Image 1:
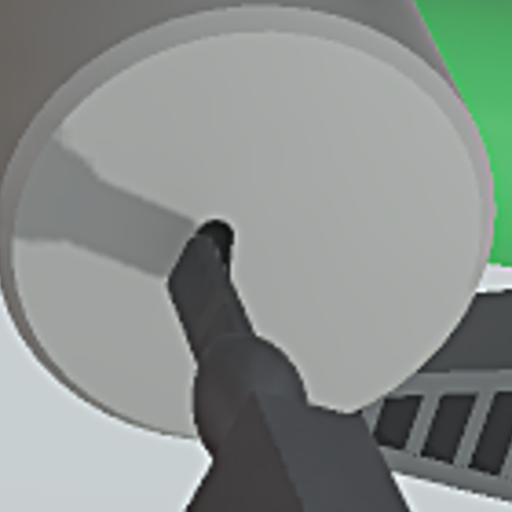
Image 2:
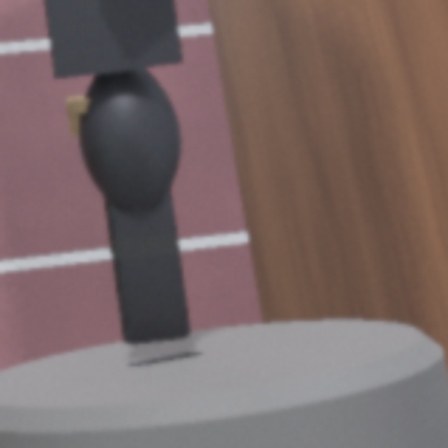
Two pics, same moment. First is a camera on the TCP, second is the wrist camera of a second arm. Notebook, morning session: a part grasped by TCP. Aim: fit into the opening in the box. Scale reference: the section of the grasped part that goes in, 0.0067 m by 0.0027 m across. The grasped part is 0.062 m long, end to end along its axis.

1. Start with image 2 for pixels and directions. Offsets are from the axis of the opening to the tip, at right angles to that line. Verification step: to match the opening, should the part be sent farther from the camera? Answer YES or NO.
NO
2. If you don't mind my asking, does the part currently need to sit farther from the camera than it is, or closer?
closer
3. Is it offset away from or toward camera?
Away
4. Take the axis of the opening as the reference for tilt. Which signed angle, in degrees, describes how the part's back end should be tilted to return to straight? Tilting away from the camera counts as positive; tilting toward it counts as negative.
+8°
